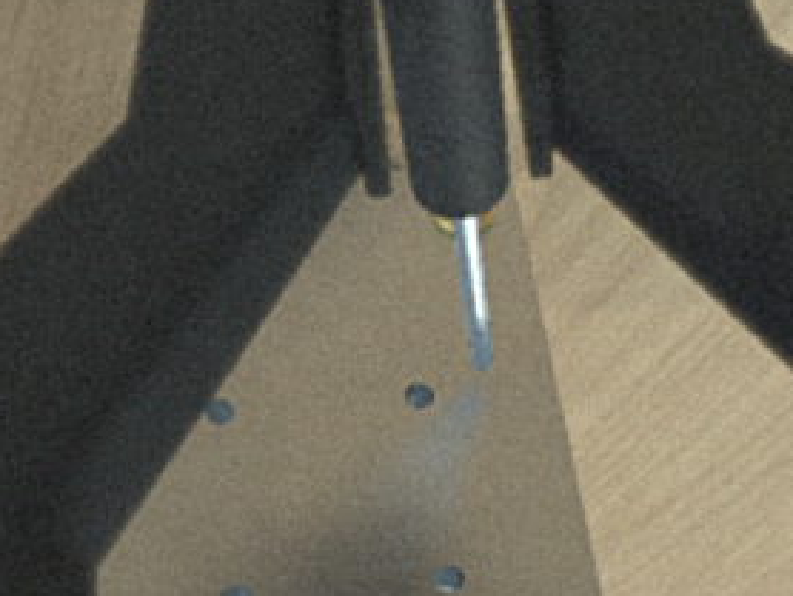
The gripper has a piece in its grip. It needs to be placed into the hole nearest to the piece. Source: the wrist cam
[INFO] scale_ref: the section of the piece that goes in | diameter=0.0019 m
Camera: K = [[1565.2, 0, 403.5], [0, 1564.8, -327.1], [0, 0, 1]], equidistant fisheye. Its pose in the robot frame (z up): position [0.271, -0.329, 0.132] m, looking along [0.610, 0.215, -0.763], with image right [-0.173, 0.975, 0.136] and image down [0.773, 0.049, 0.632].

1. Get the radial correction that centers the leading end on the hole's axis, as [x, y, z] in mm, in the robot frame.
[0.6, -5.7, 1.1]

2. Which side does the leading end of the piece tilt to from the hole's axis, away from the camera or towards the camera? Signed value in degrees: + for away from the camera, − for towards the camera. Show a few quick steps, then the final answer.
Leading end at (483, 372)
50 mm back along its center line: (443, 46)
If it were straight, that would be at (568, 26)
The difference has a component of 37.5 px towards the camera
At about 12.71 px/mm, that's 37.5 / 12.71 = 3.0 mm
Its back end leans asin(3.0 / 50) = 3° that way, so its leading end points away from the camera
So: 3

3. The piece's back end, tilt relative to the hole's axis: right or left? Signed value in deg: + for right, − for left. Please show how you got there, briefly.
Leading end at (483, 372)
50 mm back along its center line: (443, 46)
If it were straight, that would be at (568, 26)
The difference has a component of 117.5 px left
At about 16.28 px/mm, that's 117.5 / 16.28 = 7.2 mm
Its back end leans asin(7.2 / 50) = 8° that way, so its leading end points right
So: -8

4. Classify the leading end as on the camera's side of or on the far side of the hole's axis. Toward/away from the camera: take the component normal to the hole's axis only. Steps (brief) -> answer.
Leading end at (483, 372), hole at (419, 395)
Gap along the axis ≈ 1.2 mm
Pushed straight in, it lands at (481, 378)
Its miss has a component of 29.7 px away from the camera
Scale that way ≈ 10.1 px/mm
Offset = 29.7 / 10.1 = 2.9 mm
So: Far side

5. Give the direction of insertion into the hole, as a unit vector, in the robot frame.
[0.99, 0.11, 0.00]

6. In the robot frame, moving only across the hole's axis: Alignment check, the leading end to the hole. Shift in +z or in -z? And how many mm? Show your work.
Move right ≈ -5.0 mm, along [-0.10, 0.94, 0.34]
Move away from the camera ≈ -2.9 mm, along [-0.04, 0.34, -0.94]
z: -5.0 × 0.34 + -2.9 × -0.94 = 1.0 mm
So: +z, 1.0 mm

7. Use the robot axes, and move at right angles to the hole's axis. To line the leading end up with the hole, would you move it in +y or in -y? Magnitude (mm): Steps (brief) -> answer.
Move right ≈ -5.0 mm, along [-0.10, 0.94, 0.34]
Move away from the camera ≈ -2.9 mm, along [-0.04, 0.34, -0.94]
y: -5.0 × 0.94 + -2.9 × 0.34 = -5.7 mm
So: -y, 5.7 mm

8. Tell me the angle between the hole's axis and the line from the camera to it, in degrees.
25°

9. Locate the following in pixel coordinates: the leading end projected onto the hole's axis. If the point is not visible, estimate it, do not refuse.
(420, 390)
